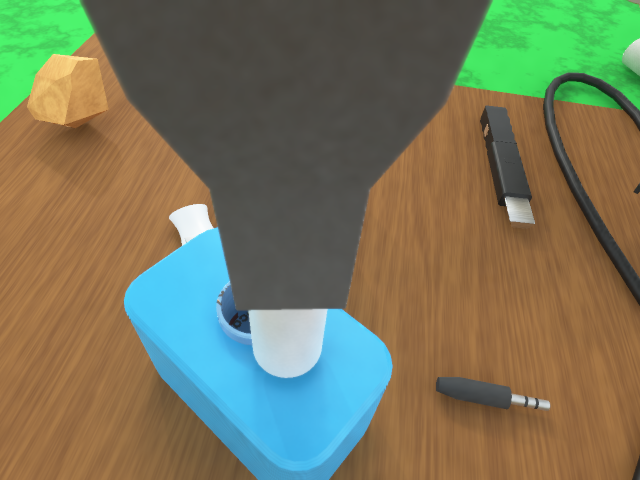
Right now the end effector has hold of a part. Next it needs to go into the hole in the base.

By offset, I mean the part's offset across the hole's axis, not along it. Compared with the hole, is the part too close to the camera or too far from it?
Too close

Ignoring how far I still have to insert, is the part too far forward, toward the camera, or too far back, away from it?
It's too far forward.

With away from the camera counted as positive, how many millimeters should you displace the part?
13 mm

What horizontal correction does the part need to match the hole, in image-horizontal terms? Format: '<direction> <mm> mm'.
left 8 mm

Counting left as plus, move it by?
8 mm

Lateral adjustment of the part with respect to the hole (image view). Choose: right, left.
Left
